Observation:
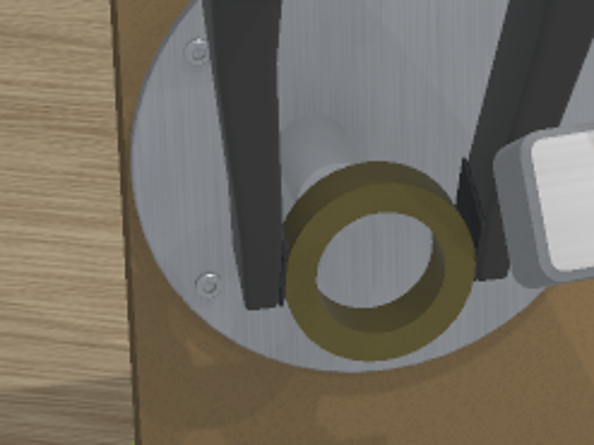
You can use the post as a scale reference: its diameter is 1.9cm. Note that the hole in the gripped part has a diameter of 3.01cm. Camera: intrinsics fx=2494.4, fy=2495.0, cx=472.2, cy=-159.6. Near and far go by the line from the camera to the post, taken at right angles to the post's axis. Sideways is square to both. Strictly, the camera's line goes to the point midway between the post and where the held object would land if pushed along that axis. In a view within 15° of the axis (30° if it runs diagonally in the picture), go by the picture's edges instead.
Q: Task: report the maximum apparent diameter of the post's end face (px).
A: 80 px

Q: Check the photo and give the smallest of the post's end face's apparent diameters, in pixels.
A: 71 px

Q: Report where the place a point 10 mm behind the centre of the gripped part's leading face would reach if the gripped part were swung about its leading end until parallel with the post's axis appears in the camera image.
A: (378, 267)

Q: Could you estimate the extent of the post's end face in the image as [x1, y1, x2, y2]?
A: [297, 163, 375, 236]

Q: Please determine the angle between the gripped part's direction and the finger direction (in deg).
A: 63°

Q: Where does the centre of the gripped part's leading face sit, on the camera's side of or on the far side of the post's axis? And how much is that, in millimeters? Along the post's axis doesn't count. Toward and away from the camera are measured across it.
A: Far side, 4.9 mm

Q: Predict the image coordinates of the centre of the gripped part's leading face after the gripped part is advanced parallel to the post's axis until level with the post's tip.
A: (351, 213)

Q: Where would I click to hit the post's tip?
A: (336, 200)

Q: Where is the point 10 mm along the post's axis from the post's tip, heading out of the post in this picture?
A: (345, 217)

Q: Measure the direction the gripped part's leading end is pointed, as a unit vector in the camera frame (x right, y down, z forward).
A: [-0.25, -0.28, 0.93]

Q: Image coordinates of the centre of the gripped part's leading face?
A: (369, 249)

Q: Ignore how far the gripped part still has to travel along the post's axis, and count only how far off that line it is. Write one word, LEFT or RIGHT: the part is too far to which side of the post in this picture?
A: RIGHT

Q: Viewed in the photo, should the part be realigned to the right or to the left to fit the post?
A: Left
